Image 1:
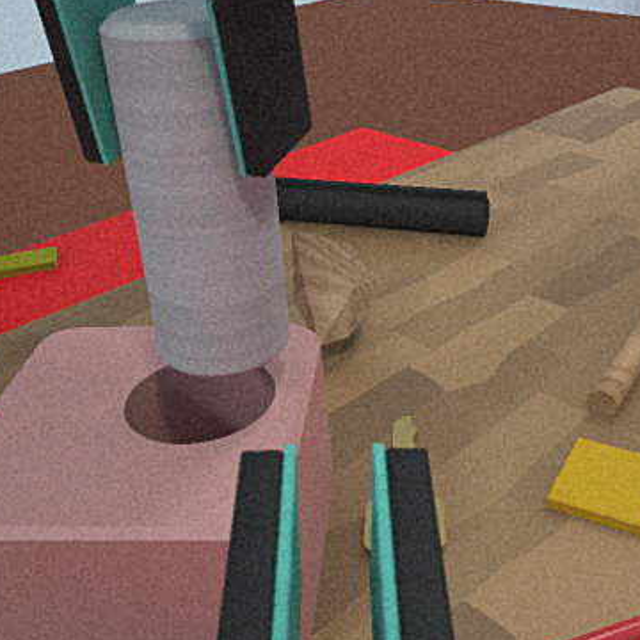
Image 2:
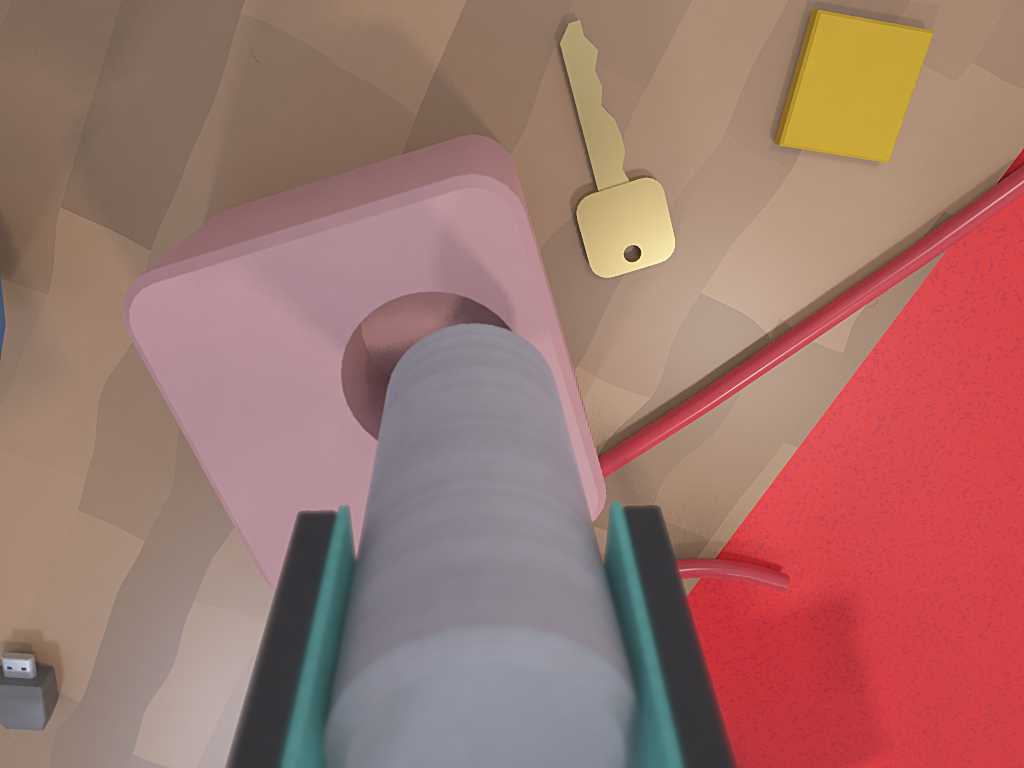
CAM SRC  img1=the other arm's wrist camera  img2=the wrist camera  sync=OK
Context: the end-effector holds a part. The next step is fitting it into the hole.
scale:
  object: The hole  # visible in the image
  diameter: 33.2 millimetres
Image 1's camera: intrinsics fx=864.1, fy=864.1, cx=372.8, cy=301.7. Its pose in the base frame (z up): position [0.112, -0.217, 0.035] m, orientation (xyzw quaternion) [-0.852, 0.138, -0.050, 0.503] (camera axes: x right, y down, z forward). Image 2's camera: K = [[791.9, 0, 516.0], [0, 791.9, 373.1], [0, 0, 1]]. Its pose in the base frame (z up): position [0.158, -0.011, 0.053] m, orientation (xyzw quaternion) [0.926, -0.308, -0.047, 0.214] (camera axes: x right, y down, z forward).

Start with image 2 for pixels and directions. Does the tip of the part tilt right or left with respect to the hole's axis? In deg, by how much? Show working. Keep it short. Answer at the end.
Tip at (472, 397)
50 mm back along its center line: (480, 610)
If it were straight, that would be at (470, 610)
The difference has a component of 10.4 px right
At about 9.41 px/mm, that's 10.4 / 9.41 = 1.1 mm
Its back end leans asin(1.1 / 50) = 1° that way, so its tip points left
So: Left, 1 degree
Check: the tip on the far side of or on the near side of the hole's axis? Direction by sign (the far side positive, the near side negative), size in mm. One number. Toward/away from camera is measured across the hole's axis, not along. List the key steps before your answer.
Image 2: tip at (472, 397), hole at (434, 379)
Image 1: tip at (226, 346), hole at (200, 396)
Let g be the gap along the axis, d the offset away from image 2's camera, and s the offset to the right in image 2
s ≈ 6.6 mm
In image 2 it looks 2.3 mm out along the axis: 0.43 g + 0.9 d - 0.05 s = 2.3
In image 1 it looks 9.4 mm out along the axis: 0.83 g - 0.42 d - 0.36 s = 9.4
Solving: g = 12.6 mm, d = -3.1 mm
So: -3.1
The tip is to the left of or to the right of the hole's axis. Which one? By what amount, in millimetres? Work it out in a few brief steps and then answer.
Tip at (472, 397), hole at (434, 379)
Gap along the axis ≈ 12.6 mm
Pushed straight in, it lands at (473, 365)
Its miss has a component of 37.3 px right
Scale that way ≈ 5.63 px/mm
Offset = 37.3 / 5.63 = 6.6 mm
So: Right, 6.6 mm
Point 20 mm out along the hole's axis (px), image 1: (186, 318)
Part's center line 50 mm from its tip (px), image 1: (193, 118)
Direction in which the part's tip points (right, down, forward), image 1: [0.03, 0.87, 0.50]
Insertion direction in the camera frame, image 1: [0.05, 0.87, 0.49]
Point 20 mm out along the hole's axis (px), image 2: (428, 434)
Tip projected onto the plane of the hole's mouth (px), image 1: (234, 394)
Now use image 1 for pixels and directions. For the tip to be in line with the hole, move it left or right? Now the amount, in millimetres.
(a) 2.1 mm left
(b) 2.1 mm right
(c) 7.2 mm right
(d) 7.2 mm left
d
